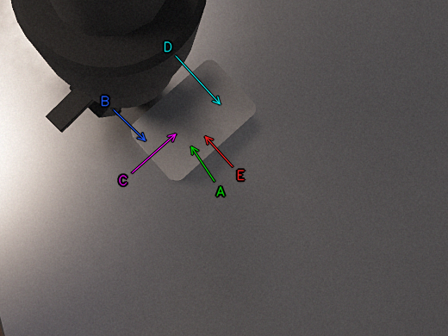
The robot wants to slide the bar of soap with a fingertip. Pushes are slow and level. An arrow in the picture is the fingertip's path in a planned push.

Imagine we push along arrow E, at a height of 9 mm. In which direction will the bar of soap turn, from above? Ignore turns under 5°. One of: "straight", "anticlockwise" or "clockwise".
straight
